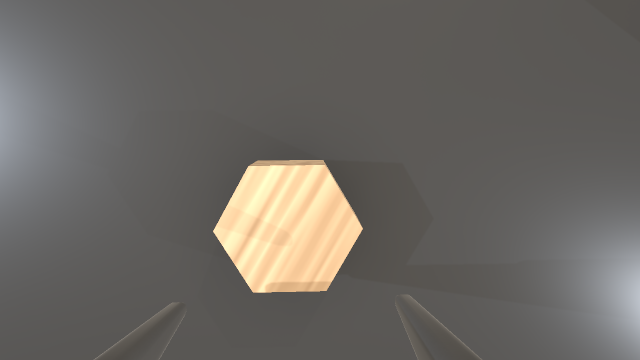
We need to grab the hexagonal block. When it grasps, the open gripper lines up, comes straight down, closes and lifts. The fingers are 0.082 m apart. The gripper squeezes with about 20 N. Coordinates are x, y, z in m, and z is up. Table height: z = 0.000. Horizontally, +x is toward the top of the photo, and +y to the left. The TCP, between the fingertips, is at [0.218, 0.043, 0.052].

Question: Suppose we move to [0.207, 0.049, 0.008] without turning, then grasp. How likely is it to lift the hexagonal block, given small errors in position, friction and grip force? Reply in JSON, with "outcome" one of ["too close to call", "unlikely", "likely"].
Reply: {"outcome": "unlikely"}

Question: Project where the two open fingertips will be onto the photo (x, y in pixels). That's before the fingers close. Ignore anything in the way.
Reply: [202, 287] and [363, 281]

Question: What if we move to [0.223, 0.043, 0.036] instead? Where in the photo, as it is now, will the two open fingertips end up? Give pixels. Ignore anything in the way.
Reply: [198, 278] and [387, 272]
